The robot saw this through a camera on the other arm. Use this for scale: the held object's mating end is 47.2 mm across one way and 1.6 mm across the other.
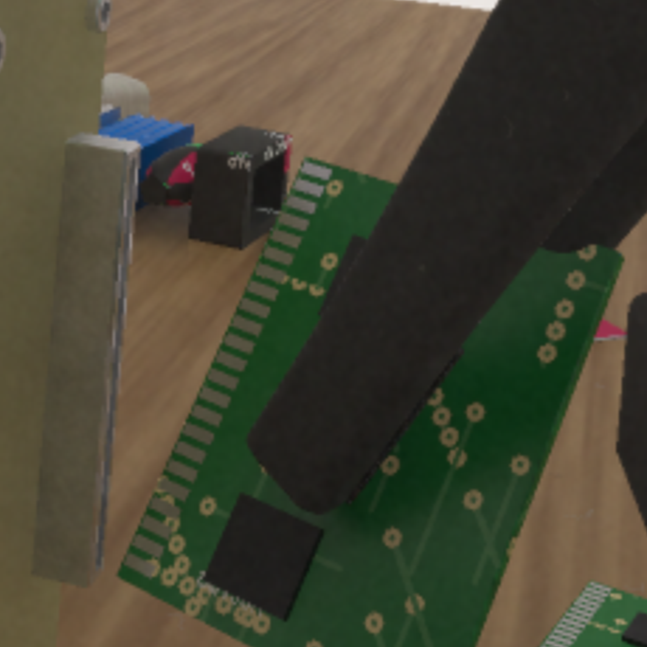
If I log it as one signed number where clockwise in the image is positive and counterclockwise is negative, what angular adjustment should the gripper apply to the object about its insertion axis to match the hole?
-32°
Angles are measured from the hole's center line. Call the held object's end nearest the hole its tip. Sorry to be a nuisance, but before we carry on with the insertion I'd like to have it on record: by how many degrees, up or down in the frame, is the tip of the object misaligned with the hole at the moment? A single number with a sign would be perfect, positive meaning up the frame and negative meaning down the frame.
+9°
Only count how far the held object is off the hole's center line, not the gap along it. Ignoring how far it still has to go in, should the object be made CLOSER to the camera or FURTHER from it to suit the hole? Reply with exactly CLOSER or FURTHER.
FURTHER
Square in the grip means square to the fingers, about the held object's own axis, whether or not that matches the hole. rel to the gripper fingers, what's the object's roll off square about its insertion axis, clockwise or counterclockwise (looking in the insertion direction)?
clockwise
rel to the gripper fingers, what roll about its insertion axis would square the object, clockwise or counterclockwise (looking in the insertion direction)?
counterclockwise
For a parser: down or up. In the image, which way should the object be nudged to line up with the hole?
down
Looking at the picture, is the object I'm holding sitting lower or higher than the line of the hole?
higher
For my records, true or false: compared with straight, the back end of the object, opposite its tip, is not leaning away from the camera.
True
